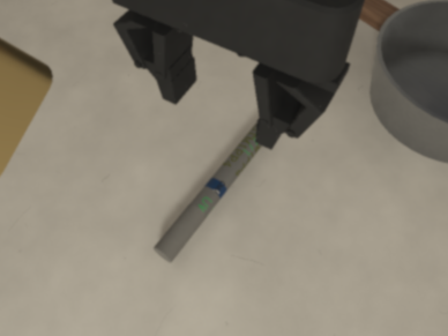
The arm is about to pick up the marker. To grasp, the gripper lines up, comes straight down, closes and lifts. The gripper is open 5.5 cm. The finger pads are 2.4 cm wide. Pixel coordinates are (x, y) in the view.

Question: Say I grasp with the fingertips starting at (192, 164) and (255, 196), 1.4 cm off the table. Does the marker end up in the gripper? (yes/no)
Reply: no
